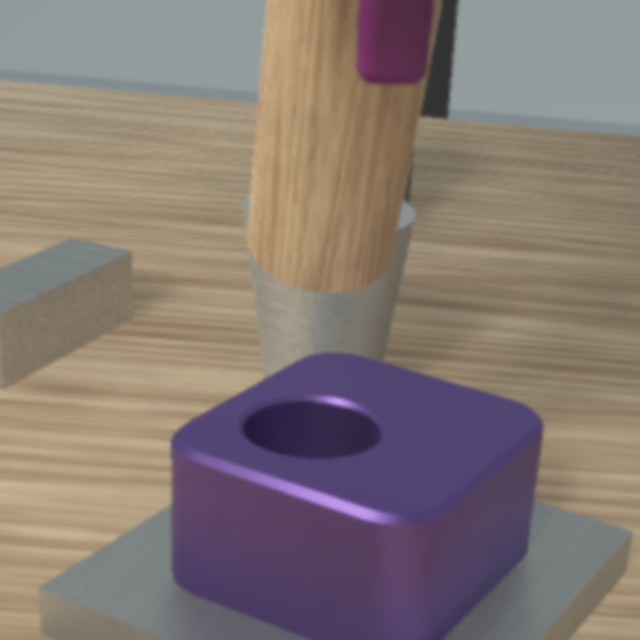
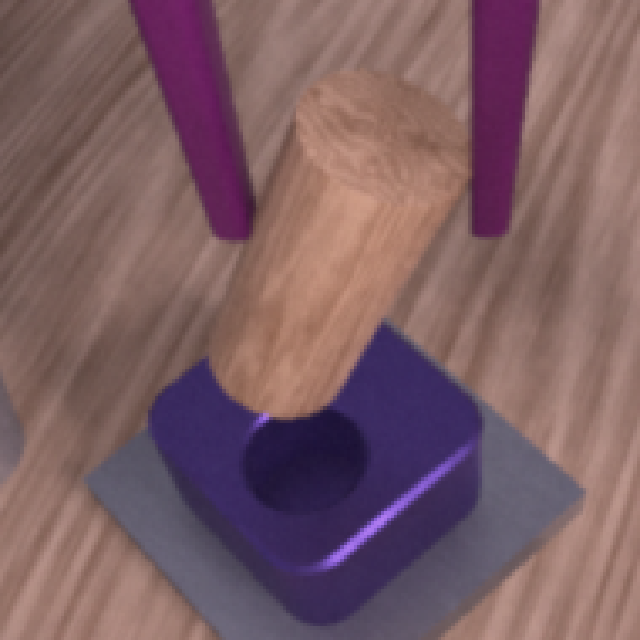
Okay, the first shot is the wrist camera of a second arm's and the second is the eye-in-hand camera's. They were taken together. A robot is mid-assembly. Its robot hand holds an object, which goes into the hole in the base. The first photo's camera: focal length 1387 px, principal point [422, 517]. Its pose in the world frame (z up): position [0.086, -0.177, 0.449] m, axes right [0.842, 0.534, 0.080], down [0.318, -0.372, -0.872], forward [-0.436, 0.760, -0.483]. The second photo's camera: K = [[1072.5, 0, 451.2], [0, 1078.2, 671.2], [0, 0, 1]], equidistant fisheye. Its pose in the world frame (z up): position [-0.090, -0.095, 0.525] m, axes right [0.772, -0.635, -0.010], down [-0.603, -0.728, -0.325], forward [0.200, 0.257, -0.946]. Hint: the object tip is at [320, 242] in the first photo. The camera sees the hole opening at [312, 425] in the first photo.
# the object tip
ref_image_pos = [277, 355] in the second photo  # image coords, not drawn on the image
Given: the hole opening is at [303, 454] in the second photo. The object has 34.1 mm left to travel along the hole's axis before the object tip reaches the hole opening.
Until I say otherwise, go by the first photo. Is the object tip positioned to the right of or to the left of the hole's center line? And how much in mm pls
0 mm
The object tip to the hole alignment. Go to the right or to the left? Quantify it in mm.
0 mm
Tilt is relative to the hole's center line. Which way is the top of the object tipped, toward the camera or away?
toward
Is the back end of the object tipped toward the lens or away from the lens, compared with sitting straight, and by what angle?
Toward the lens, 23°
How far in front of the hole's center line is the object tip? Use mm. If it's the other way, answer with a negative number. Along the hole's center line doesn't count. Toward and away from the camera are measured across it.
0
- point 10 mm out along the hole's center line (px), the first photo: [314, 374]
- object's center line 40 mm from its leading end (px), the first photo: [349, 32]
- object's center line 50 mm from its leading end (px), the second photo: [371, 165]
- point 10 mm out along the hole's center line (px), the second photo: [296, 428]
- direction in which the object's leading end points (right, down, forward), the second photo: [-0.38, 0.27, 0.88]
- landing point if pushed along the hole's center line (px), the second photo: [303, 455]
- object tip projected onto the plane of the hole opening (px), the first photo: [312, 425]
